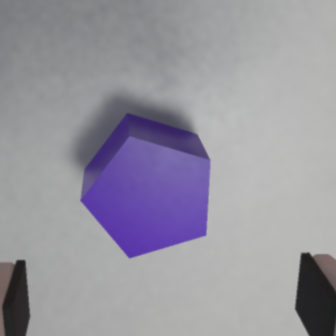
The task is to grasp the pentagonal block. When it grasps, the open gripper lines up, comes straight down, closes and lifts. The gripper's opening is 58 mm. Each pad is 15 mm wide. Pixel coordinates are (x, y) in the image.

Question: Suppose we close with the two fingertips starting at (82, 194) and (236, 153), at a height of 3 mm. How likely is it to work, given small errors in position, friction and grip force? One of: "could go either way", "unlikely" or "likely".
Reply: likely
